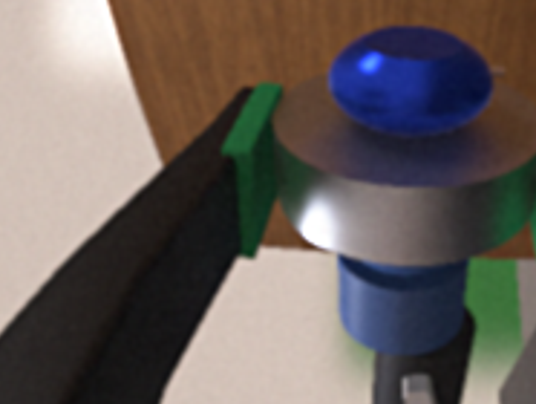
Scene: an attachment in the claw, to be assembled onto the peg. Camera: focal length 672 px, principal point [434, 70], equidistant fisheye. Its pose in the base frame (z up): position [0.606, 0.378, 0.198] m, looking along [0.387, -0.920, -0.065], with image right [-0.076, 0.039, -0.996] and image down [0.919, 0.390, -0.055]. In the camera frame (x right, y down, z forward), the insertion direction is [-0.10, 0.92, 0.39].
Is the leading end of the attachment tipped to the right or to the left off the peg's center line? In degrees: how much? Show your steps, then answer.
Leading end at [401, 311]
50 mm back along its center line: [408, 142]
If it were straight, that would be at [417, 143]
The difference has a component of 9.4 px to the left
At about 4.61 px/mm, that's 9.4 / 4.61 = 2.0 mm
Its tail end leans asin(2.0 / 50) = 2° that way, so its leading end points to the right
Answer: Right, 2°
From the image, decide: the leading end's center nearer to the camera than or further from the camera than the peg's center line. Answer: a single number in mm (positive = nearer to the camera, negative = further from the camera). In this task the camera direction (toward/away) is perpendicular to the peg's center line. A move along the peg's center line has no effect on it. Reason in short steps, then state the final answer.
Leading end at [401, 311], peg at [426, 322]
Gap along the axis ≈ 1.3 mm
Pushed straight on, it lands at [401, 315]
Its miss has a component of 4.1 px further from the camera
Scale that way ≈ 2.65 px/mm
Offset = 4.1 / 2.65 = 1.5 mm
Answer: -1.5
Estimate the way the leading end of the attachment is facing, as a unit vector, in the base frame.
[1.00, 0.00, -0.02]
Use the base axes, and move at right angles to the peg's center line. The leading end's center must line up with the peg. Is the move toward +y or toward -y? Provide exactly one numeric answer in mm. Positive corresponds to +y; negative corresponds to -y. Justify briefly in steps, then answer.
Move to the right ≈ 6.7 mm, along [0.02, 0.09, -1.00]
Move further from the camera ≈ -1.6 mm, along [0.00, -1.00, -0.09]
y: 6.7 × 0.09 + -1.6 × -1.0 = 2.2 mm
Answer: 2.2
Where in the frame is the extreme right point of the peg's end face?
[476, 327]
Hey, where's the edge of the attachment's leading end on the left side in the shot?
[340, 305]
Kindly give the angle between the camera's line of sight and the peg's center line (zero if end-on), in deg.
46°
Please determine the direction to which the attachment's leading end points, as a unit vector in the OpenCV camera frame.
[-0.06, 0.92, 0.38]
